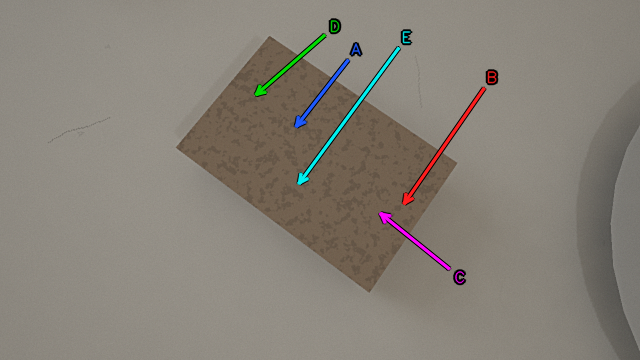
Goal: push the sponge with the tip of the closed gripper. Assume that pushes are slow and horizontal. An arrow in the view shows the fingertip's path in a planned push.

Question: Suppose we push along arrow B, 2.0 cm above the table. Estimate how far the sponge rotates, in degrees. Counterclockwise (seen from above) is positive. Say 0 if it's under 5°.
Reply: -24
